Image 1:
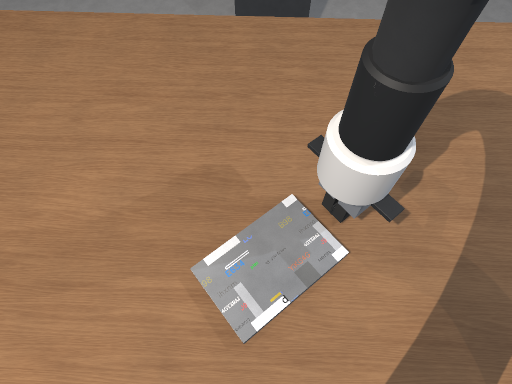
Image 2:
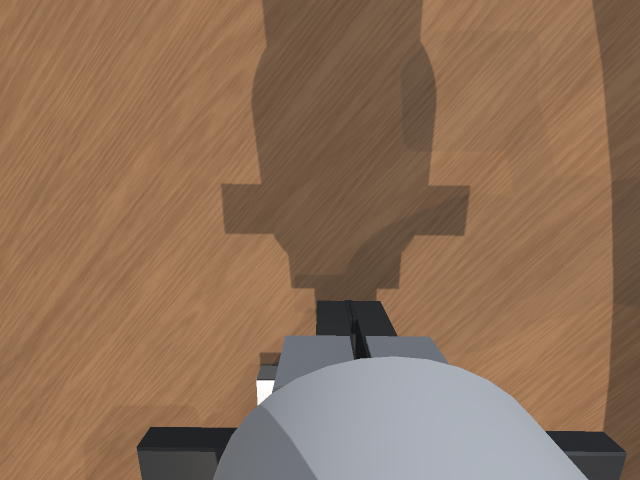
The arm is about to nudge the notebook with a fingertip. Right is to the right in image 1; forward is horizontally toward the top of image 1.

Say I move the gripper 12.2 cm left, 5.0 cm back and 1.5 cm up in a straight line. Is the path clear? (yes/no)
no
